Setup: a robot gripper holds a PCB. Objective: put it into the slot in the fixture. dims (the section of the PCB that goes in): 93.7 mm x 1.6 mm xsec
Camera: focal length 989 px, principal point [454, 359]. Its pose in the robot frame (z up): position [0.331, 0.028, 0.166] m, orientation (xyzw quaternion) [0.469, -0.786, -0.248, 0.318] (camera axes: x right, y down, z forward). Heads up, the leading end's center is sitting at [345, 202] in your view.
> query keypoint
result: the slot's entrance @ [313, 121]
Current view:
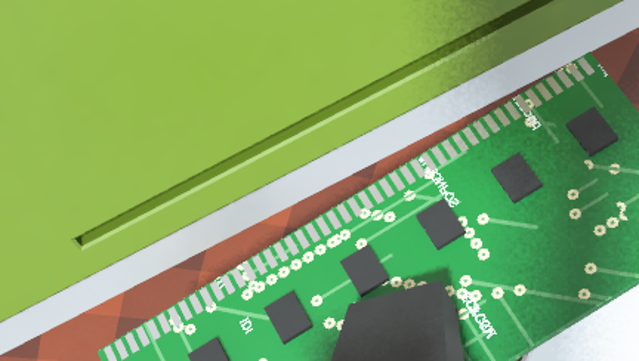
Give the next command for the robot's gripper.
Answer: Tilt the PCB's tail end 11 degrees left and 19 degrees towards the camera, pivoting on its leading end. Roll it 2 degrees counterclockwise, as seen from its tail end. Move the PCB 1 mm left and 5 mm towards the camera. Then push it straight in.
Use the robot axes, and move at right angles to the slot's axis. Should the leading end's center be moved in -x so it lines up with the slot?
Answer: No
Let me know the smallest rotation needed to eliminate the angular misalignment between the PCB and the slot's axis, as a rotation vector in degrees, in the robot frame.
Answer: [-8, 20, 0]
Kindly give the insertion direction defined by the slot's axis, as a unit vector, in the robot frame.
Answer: [0.00, 0.00, -1.00]
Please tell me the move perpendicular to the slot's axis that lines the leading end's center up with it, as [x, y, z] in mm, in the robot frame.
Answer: [5.0, -0.1, 0.0]
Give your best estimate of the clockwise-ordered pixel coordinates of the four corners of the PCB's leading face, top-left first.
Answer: [109, 343], [576, 58], [577, 64], [114, 346]
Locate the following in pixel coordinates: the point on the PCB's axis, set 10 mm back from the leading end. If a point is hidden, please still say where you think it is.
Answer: [373, 247]
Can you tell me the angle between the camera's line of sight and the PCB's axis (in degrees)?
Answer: 56
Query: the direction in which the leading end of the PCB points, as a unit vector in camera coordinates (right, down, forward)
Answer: [-0.49, -0.78, 0.39]
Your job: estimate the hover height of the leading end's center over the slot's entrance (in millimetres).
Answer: 18
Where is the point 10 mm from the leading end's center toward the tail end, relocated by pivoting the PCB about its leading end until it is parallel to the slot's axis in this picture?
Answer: [358, 239]
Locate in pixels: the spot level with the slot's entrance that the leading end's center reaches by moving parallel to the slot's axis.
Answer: [326, 143]
